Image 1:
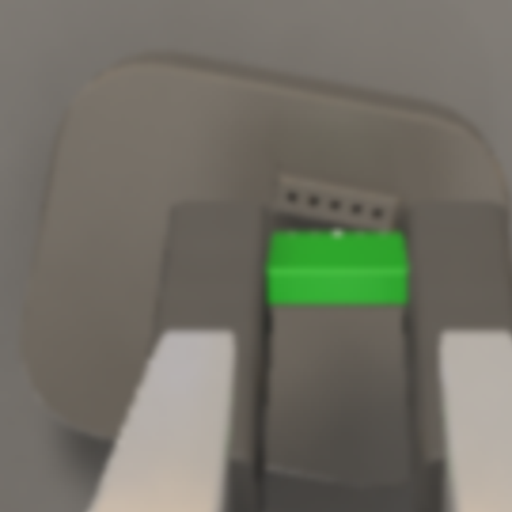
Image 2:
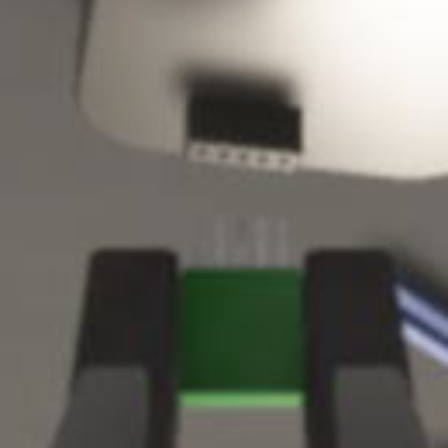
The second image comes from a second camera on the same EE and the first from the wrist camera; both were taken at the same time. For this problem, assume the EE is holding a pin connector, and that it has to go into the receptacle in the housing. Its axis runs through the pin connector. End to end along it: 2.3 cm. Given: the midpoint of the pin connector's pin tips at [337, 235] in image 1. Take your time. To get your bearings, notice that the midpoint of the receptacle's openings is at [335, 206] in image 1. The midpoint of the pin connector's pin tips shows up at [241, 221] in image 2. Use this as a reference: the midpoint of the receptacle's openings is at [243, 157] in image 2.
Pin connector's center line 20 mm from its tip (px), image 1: [337, 279]
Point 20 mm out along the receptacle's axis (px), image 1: [334, 244]
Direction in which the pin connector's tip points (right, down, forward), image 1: [0.00, -0.08, 1.00]
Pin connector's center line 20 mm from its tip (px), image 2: [241, 374]
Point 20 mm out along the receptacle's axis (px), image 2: [243, 299]
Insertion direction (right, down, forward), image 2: [0.00, -0.79, 0.61]
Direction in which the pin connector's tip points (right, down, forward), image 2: [0.00, -0.79, 0.61]
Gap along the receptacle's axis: 10.1 mm
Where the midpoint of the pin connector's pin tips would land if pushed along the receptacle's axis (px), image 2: [241, 151]
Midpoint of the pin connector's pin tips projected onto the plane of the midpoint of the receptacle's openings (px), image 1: [337, 216]

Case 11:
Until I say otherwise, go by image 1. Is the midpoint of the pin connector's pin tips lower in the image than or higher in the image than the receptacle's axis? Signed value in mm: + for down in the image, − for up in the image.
1.2

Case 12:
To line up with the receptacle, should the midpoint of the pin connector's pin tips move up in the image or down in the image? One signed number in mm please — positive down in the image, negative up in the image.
-1.2

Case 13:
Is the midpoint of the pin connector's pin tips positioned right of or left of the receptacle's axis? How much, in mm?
Right, 0.3 mm

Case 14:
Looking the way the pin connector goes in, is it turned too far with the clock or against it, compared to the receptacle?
Against it

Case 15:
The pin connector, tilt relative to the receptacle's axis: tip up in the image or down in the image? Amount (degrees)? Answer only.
0 degrees

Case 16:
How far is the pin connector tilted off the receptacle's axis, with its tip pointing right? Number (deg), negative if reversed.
0

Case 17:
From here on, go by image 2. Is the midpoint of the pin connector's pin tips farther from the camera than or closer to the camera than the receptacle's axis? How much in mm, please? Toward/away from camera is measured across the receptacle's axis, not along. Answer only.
Closer, 1.2 mm
